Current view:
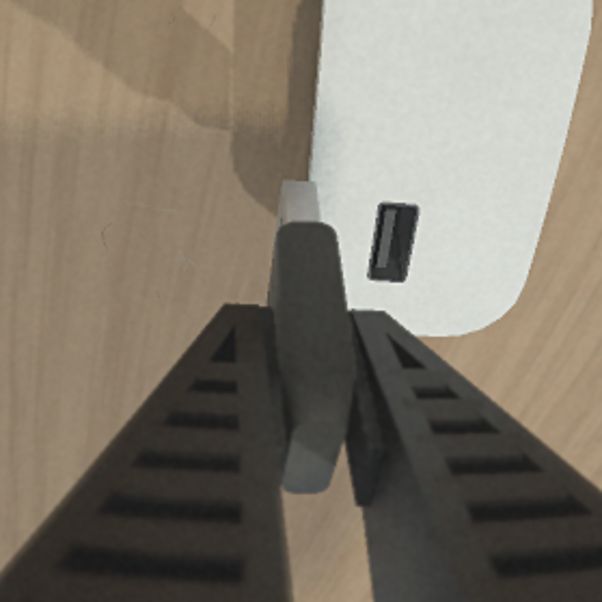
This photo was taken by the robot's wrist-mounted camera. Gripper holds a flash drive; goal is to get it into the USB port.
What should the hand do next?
Swing the flash drive's rear end 5° to the left and 5° nearer to the camera, pivoting on its tip. Twist it 3° anticlockwise, as seen from its rear end. Shift the flash drive 13.2 mm to the right and 5.3 mm further from the camera. Then push it straight in.
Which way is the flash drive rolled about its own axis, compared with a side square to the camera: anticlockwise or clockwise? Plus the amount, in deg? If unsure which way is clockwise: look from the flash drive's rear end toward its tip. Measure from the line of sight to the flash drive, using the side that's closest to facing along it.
10° clockwise
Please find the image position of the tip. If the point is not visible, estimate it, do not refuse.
(294,216)
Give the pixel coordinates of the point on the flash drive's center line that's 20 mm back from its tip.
(302,326)
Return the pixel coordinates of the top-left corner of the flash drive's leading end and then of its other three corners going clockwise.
(281,178), (316,180), (305,251), (272,250)
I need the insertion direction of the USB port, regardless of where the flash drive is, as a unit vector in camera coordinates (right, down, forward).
[0.12, -0.53, 0.84]
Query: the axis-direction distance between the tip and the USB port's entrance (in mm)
0.8
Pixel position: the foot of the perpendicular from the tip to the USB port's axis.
(393,246)
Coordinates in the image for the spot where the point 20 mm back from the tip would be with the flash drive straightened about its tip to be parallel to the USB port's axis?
(286,315)
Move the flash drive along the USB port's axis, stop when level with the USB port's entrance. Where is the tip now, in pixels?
(294,213)
